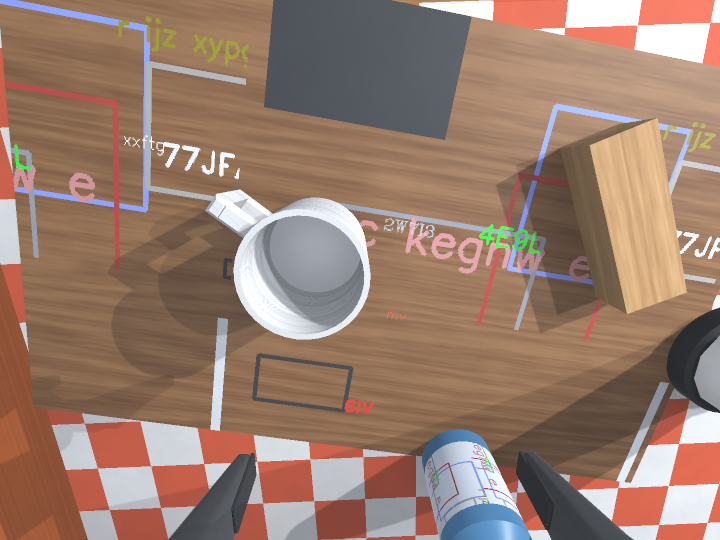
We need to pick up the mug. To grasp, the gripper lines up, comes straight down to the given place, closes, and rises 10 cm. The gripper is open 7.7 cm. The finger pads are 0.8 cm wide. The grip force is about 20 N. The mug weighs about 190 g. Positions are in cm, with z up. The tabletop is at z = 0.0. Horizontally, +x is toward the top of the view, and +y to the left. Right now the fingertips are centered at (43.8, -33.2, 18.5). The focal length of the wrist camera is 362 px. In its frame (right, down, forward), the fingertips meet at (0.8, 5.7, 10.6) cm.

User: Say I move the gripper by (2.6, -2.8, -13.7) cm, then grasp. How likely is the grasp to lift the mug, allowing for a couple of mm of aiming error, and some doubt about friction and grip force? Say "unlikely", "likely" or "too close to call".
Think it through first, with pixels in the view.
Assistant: Open fingertips: (352, 261) and (472, 261)
Their height above the table: 4.8 cm
Way in: clear.
The fingers overlap it by 3.0 cm from their tips.
Width at the pads: 0.3 cm
Once gripped, the pads press on it head-on.
Weight: about 190 g
Center of mass: (304, 253), 4.1 cm horizontally from the middle of where it's gripped
The pads can hold that.
Answer: likely
